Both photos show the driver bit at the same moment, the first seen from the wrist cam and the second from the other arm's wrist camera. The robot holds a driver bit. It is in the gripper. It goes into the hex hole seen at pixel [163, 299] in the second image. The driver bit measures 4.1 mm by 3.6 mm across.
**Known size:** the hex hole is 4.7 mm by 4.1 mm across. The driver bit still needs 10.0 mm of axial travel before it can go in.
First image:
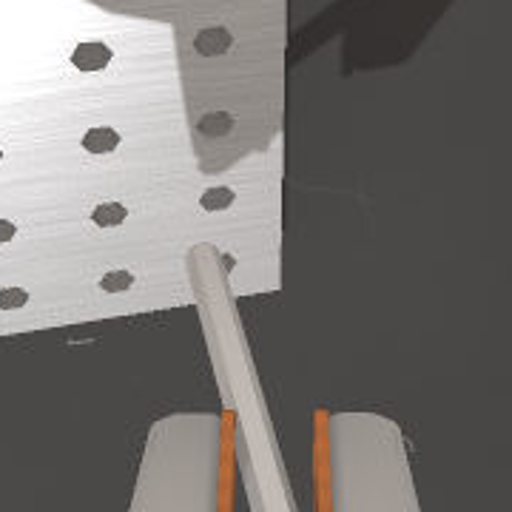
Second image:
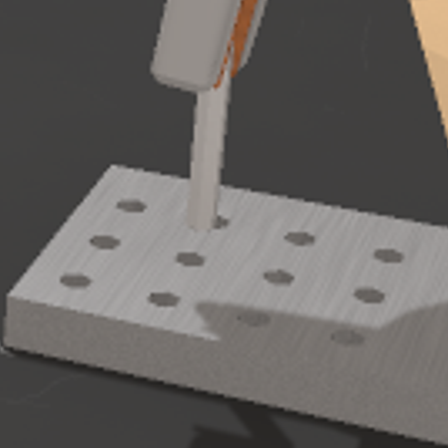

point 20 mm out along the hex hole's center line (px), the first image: x=246, y=337
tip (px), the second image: x=200, y=225
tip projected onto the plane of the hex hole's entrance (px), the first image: x=189, y=186
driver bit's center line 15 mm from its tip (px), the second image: x=210, y=120
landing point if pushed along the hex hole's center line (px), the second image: x=190, y=293
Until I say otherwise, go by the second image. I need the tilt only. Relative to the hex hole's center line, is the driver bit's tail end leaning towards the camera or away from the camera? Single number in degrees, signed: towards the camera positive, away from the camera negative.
4.2
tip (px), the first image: x=201, y=252
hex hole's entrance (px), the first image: x=217, y=198
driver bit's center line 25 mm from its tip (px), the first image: x=259, y=459
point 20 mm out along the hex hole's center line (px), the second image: x=182, y=160
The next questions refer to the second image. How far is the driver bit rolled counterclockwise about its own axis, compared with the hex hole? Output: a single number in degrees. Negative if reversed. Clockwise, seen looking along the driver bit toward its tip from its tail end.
0.0
